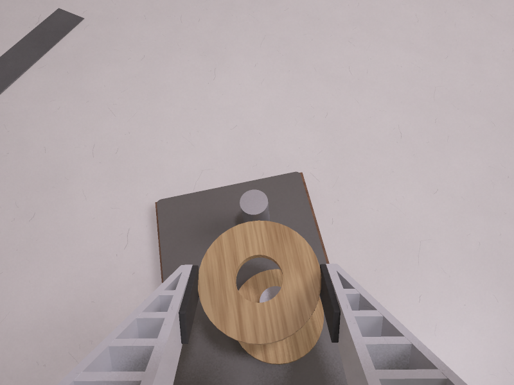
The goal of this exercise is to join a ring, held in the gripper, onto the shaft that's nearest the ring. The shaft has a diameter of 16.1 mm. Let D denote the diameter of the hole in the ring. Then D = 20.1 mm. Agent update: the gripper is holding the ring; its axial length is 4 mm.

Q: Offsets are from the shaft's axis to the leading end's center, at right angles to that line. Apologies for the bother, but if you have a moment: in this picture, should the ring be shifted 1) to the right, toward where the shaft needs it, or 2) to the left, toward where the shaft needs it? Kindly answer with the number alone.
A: 1
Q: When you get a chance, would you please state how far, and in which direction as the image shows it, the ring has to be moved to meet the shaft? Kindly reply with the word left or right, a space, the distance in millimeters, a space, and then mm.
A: right 5.7 mm
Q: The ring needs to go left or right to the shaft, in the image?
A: Right
